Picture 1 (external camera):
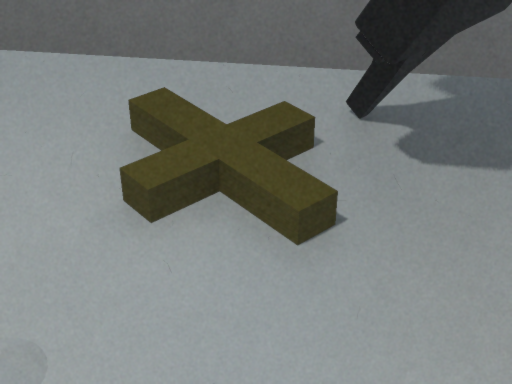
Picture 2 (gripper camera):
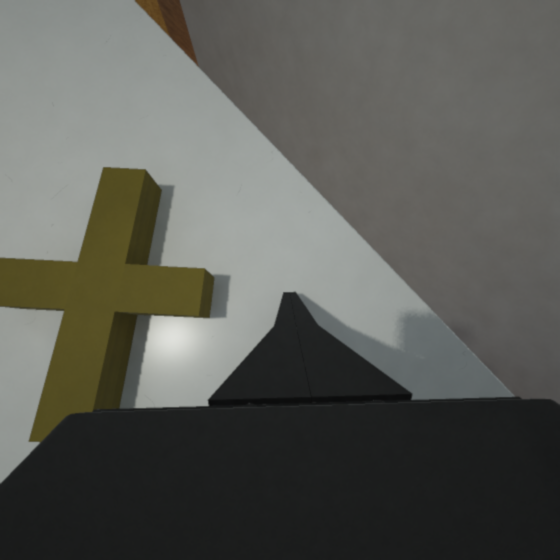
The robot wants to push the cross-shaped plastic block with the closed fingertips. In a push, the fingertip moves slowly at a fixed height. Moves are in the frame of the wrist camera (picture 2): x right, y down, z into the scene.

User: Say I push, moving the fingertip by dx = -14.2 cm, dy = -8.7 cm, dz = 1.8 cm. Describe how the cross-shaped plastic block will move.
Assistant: It slides, and turns counterclockwise by about 45° (seen from above).

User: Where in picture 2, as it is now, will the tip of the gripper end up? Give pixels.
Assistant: (105, 188)

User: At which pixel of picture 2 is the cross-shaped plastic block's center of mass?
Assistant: (109, 289)
